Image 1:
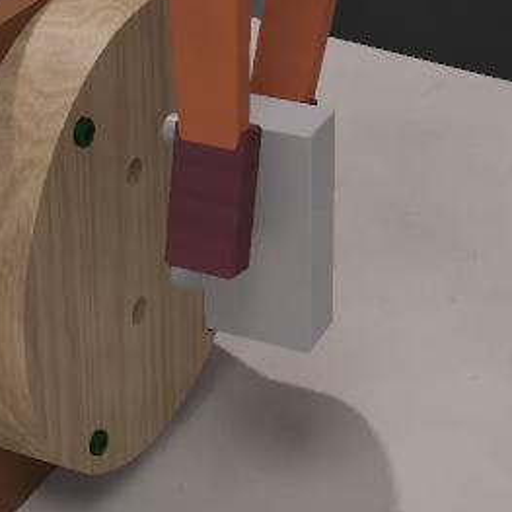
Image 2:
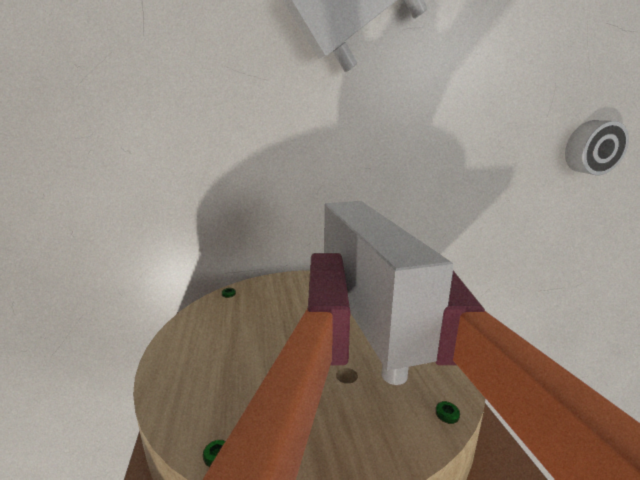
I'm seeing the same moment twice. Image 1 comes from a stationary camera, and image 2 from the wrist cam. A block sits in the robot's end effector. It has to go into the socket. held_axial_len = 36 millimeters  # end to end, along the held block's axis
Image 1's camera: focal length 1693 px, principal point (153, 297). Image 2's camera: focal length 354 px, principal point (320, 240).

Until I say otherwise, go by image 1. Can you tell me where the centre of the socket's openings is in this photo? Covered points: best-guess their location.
(137, 243)
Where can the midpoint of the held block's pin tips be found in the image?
(171, 201)
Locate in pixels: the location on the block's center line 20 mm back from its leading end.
(253, 220)
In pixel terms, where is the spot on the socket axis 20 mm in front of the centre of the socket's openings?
(214, 261)
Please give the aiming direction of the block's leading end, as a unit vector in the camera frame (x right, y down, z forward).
[-0.89, -0.22, 0.41]
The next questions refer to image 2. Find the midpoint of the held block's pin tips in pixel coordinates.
(367, 336)
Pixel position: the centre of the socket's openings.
(333, 340)
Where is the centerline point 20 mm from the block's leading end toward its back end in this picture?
(371, 278)
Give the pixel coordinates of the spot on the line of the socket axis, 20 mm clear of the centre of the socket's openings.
(334, 291)
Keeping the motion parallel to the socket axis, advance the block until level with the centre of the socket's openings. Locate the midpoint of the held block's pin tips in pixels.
(365, 369)
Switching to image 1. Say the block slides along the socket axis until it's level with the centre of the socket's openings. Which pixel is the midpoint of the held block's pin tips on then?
(120, 190)
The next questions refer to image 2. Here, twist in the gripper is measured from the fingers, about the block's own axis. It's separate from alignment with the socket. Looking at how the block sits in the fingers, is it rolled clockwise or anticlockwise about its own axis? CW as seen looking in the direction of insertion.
anticlockwise
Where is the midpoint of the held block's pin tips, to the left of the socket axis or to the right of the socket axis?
right
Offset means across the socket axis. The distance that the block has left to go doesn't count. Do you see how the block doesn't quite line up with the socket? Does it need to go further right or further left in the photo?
It needs to go further left.
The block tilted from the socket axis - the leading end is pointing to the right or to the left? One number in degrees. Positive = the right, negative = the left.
0
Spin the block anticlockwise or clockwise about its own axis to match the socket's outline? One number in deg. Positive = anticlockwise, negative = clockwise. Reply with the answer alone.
-3
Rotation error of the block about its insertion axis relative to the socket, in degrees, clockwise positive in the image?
-3
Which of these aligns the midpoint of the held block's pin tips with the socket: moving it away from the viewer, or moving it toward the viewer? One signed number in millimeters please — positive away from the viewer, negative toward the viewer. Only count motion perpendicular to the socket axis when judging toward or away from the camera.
14.1
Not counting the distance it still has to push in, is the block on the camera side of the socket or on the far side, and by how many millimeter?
On the camera side, 14.1 mm.
